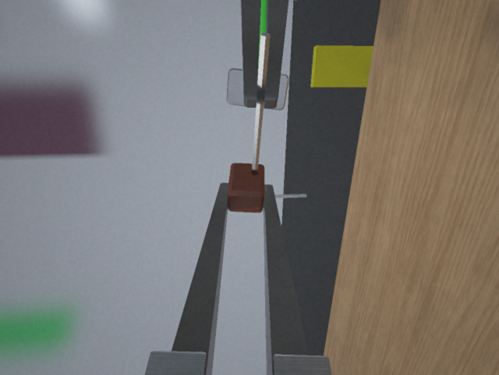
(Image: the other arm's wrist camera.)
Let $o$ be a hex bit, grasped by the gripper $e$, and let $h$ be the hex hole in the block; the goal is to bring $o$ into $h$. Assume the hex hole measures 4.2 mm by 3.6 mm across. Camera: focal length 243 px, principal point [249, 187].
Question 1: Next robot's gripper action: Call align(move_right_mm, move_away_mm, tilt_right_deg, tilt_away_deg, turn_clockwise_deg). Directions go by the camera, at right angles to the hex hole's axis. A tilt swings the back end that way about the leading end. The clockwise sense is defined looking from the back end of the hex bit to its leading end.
align(0.0, 0.0, 0, 0, 0)
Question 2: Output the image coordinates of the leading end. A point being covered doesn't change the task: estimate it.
[255, 168]
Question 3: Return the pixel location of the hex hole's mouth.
[254, 172]
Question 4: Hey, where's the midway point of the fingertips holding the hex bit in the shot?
[260, 104]
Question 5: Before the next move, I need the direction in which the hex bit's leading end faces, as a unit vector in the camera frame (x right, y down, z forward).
[-0.04, 0.66, 0.75]
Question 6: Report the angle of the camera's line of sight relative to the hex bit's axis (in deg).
46
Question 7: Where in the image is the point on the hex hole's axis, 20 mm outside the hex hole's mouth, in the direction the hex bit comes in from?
[256, 143]
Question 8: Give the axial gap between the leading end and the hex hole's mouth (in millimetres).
3.5
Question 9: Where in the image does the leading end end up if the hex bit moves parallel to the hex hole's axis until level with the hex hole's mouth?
[254, 172]
